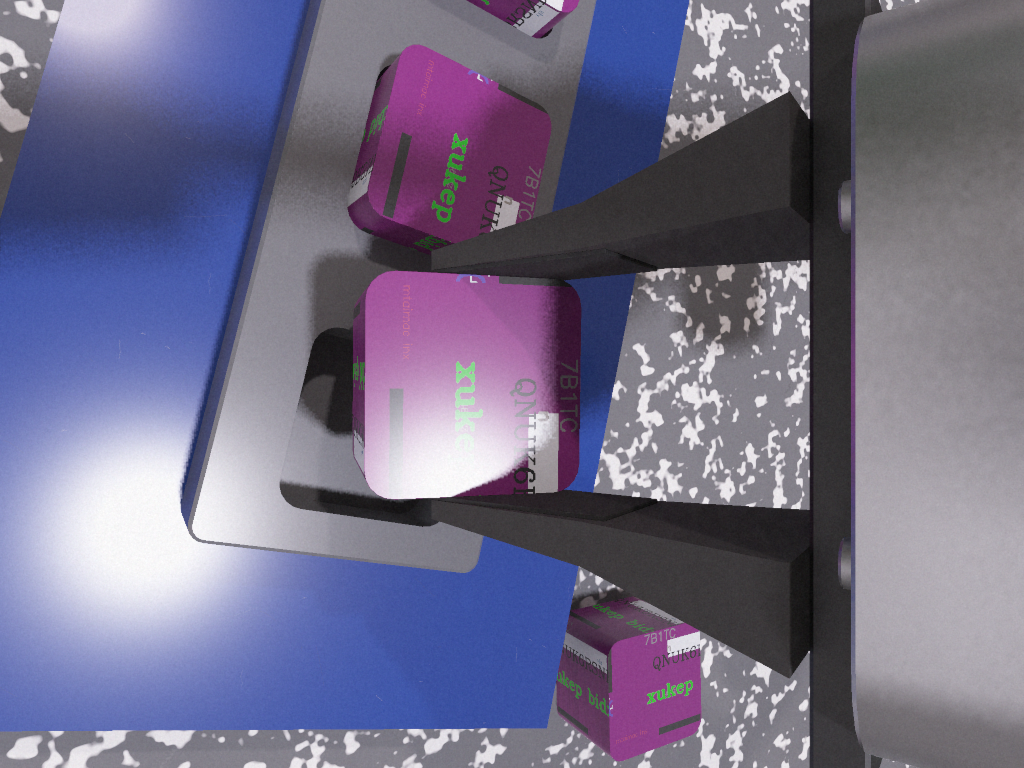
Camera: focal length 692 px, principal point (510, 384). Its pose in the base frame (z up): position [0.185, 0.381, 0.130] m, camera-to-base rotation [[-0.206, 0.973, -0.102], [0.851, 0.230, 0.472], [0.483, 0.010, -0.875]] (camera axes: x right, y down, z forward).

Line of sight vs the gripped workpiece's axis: 11.0°
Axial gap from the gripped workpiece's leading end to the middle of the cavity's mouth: 11.3 mm
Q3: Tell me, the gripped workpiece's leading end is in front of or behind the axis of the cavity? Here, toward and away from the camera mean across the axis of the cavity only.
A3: Behind
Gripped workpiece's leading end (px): (443, 382)
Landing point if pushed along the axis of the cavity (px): (421, 381)
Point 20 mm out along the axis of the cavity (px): (421, 438)
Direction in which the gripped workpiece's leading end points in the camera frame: [-0.28, -0.02, 0.96]
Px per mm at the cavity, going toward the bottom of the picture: 5.1
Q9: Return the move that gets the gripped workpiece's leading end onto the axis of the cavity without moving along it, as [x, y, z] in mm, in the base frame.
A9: [11.2, -5.4, 0.0]
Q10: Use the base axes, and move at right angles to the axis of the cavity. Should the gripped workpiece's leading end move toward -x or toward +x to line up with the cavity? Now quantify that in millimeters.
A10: +x, 11.2 mm
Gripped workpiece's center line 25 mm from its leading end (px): (474, 385)
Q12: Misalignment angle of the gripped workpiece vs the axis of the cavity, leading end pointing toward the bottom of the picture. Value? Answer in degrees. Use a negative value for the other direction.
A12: -2.2
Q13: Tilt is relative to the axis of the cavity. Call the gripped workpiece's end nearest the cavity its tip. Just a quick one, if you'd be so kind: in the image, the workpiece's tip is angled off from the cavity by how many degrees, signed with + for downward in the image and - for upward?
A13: -2.2°
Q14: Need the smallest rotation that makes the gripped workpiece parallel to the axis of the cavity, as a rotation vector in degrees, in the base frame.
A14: [-12, -4, 0]
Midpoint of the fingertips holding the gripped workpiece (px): (462, 384)
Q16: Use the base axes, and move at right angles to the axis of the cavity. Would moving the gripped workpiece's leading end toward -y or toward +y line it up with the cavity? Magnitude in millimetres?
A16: -y, 5.4 mm
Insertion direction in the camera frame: [-0.48, -0.01, 0.88]
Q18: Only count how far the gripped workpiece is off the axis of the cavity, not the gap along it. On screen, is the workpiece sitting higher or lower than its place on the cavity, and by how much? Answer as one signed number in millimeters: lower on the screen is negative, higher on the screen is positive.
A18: +10.4 mm
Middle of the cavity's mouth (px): (384, 430)
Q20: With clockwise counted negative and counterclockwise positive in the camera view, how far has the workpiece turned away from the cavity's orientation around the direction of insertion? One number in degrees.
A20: +13.2°
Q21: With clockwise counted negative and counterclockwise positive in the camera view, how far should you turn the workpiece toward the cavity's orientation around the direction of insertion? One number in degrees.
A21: -13.2°
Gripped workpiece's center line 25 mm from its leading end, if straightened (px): (507, 383)
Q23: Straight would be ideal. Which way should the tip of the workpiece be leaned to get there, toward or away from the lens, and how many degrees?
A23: Toward the lens, 12.3°
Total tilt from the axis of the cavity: 12.5°
